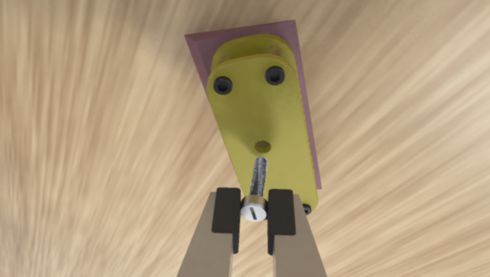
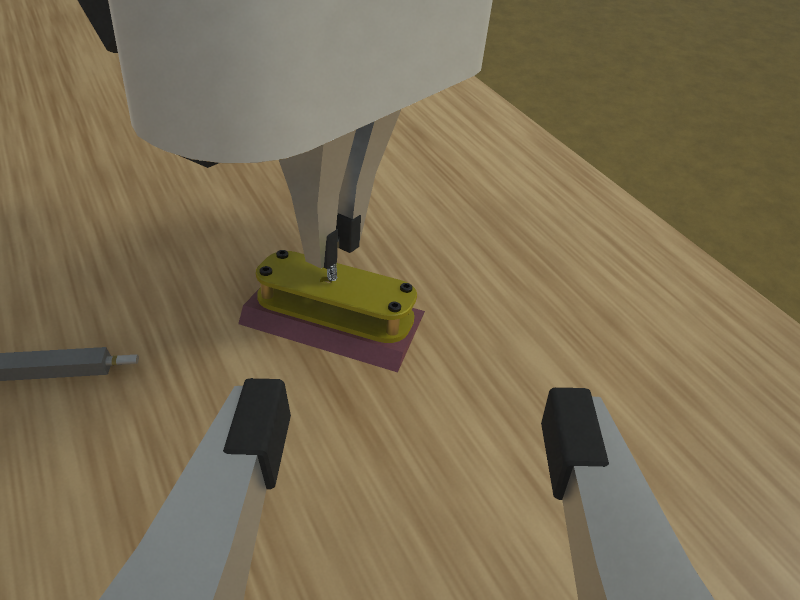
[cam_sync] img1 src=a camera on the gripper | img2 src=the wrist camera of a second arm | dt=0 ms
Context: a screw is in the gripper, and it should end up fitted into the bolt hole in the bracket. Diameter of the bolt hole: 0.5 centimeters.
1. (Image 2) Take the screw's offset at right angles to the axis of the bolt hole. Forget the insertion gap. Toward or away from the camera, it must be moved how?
Away from the camera

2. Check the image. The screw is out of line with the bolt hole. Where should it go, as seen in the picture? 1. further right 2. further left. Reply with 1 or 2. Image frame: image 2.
2

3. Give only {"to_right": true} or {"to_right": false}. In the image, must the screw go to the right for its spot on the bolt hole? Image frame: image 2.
{"to_right": false}
